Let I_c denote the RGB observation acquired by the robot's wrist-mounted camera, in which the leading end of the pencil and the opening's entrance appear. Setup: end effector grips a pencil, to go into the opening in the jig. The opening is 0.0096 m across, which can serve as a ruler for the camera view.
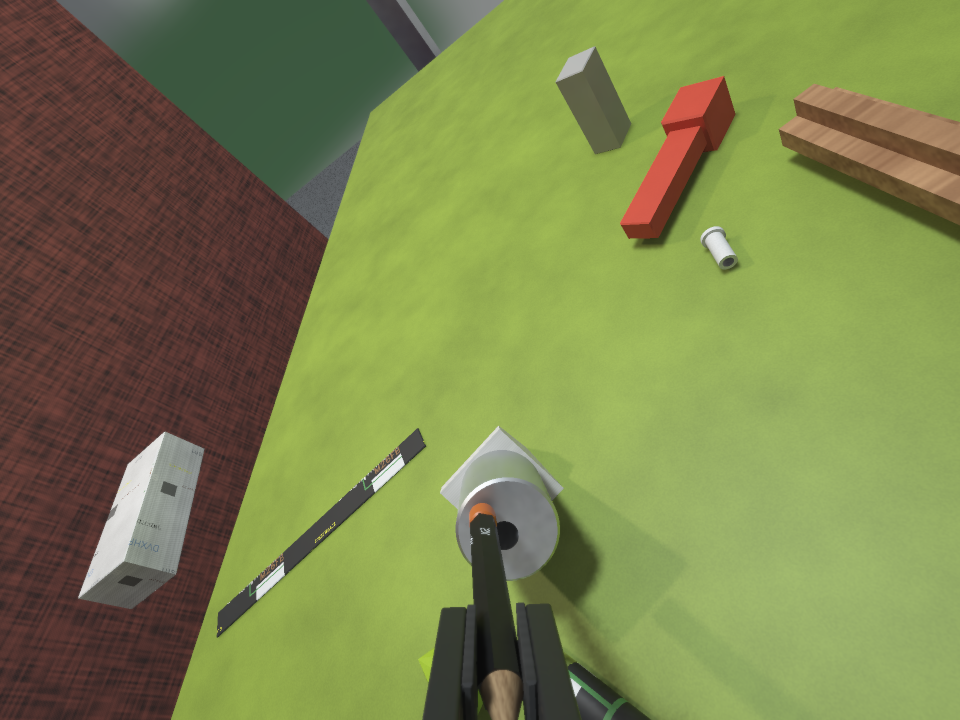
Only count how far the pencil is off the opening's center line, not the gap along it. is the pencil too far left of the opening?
yes
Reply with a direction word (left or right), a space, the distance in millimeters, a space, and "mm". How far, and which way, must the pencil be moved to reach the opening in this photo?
right 6.7 mm
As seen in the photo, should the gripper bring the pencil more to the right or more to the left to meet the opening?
It should bring it more to the right.
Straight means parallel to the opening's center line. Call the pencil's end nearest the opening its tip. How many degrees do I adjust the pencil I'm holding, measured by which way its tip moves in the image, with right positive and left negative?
2.1°
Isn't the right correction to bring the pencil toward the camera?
No
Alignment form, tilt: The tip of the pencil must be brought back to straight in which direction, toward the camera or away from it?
The tip must be brought back 2.9° away from the camera.
